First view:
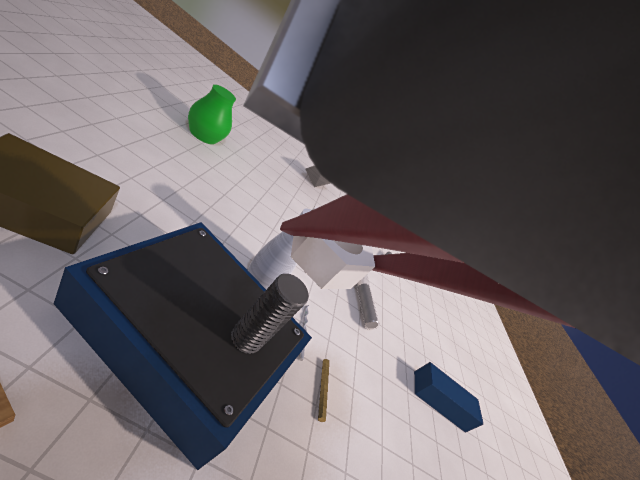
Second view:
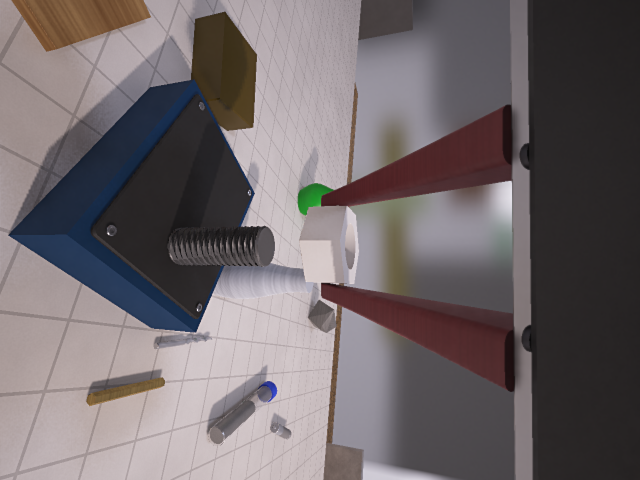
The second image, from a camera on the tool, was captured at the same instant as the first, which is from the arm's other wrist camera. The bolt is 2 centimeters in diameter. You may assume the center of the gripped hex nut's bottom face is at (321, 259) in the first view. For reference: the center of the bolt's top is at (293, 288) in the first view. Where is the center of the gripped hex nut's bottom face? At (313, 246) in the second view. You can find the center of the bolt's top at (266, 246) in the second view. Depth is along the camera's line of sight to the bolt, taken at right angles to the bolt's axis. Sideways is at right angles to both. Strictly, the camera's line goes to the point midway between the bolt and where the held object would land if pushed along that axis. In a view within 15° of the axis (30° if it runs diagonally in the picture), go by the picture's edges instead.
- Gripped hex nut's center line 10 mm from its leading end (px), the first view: (334, 246)
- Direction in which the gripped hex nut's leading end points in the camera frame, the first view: [-0.58, 0.64, 0.50]
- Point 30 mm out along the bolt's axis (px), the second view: (327, 246)
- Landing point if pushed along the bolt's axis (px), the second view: (265, 246)
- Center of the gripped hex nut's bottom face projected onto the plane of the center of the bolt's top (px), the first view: (293, 289)
